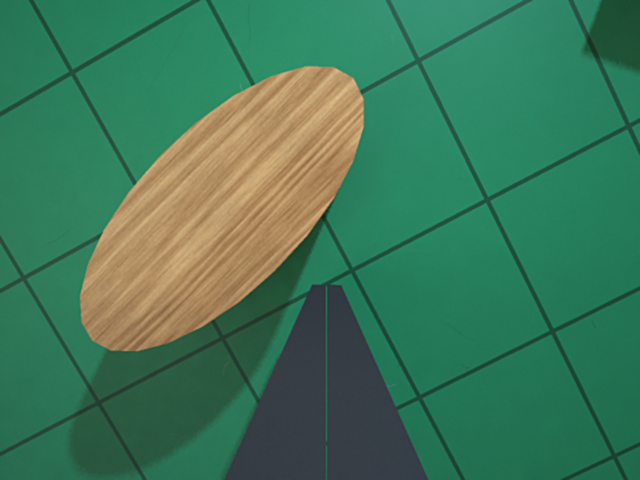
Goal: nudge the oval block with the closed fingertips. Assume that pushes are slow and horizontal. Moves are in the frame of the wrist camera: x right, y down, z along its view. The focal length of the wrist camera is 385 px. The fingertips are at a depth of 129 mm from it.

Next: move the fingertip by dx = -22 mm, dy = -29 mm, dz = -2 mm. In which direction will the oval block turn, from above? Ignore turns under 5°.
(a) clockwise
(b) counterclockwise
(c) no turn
b
